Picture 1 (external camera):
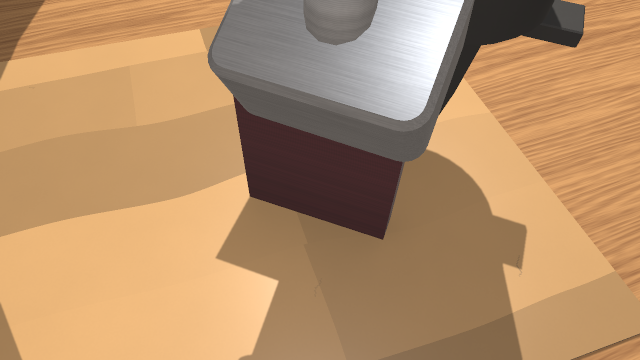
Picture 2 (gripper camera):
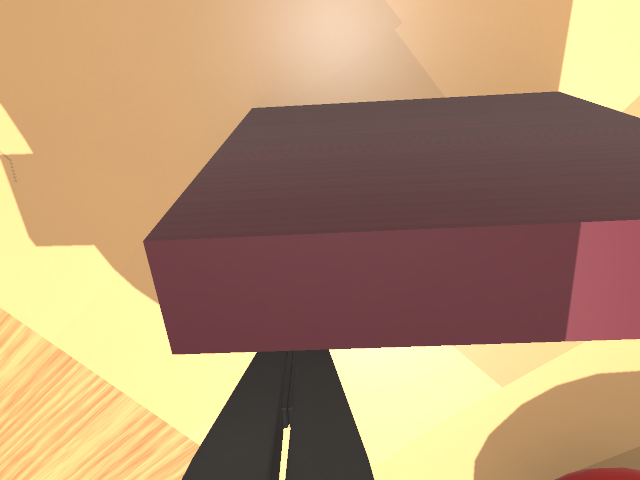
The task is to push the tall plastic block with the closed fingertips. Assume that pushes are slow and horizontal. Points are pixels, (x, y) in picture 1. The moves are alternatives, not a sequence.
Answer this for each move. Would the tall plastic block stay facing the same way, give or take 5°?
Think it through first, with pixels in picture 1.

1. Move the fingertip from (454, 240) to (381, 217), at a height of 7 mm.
Center of mass: (321, 162)
The line of the push goes through the center of mass.
That leaves almost no lever to turn it.
Answer: Yes.

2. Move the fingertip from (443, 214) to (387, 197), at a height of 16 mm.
Center of mass: (321, 162)
Looking along the push, its line passes 4 mm right of the center of mass.
That leaves almost no lever to turn it.
Answer: Yes.
